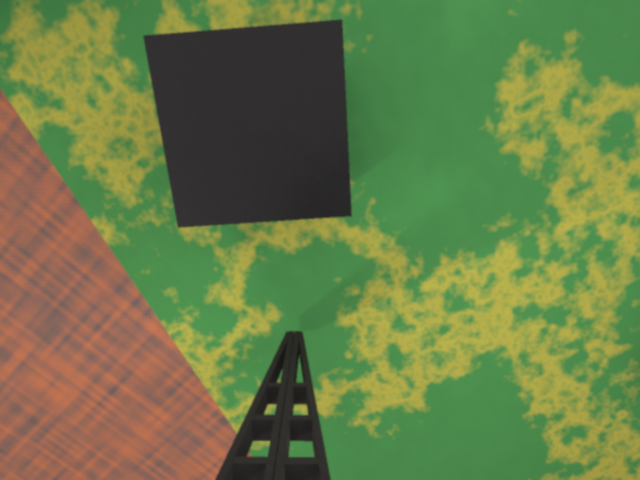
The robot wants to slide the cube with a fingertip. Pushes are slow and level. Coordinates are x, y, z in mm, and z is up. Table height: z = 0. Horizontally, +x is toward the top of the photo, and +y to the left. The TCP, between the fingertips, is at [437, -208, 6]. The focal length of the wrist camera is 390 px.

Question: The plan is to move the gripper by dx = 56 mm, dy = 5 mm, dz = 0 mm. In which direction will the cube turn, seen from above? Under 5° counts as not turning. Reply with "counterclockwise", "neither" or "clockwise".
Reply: neither

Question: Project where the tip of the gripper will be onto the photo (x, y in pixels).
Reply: [274, 174]

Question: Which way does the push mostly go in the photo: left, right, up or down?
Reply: up

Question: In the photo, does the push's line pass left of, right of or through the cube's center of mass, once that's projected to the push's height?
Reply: Through it

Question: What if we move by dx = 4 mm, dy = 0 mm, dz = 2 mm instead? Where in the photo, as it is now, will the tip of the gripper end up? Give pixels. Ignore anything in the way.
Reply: [293, 331]
